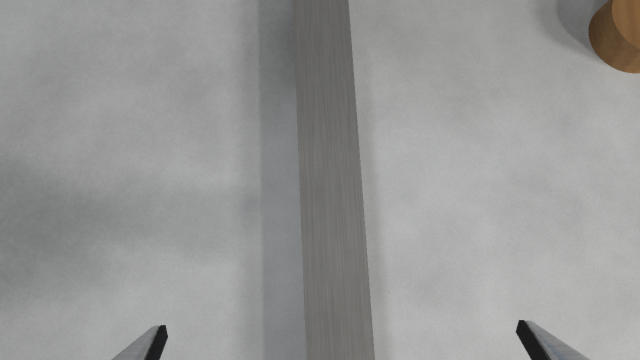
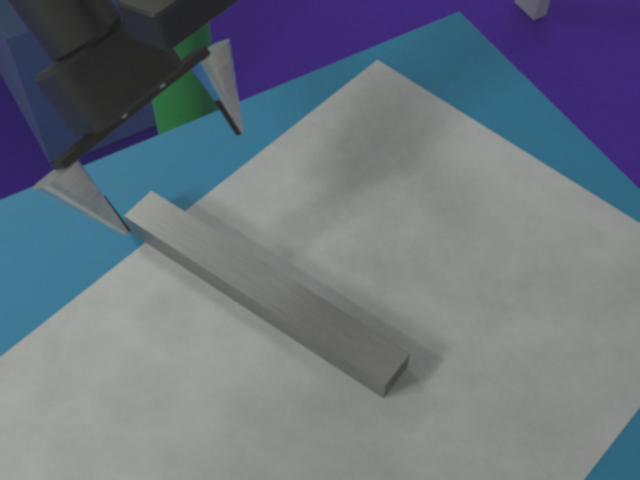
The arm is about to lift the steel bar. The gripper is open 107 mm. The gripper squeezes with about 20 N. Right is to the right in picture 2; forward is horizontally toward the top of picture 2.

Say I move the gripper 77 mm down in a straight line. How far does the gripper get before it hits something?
All the way
